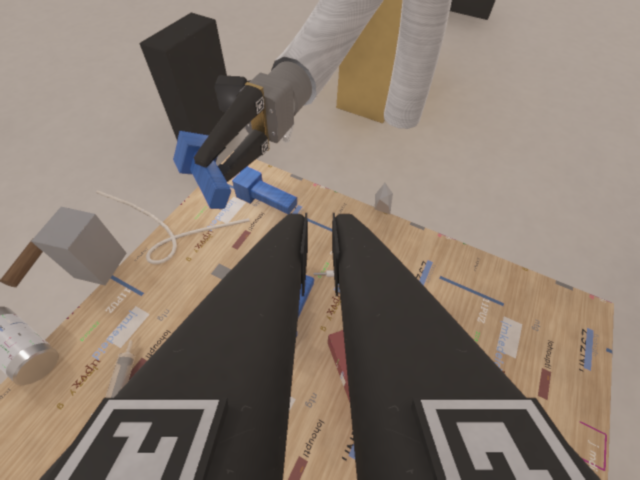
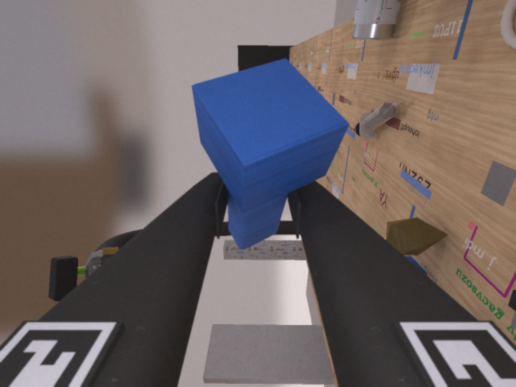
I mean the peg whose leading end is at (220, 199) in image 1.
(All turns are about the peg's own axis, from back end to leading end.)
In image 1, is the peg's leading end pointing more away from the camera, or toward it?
toward
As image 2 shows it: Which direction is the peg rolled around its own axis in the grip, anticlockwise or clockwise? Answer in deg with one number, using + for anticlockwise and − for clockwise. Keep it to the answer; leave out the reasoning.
29
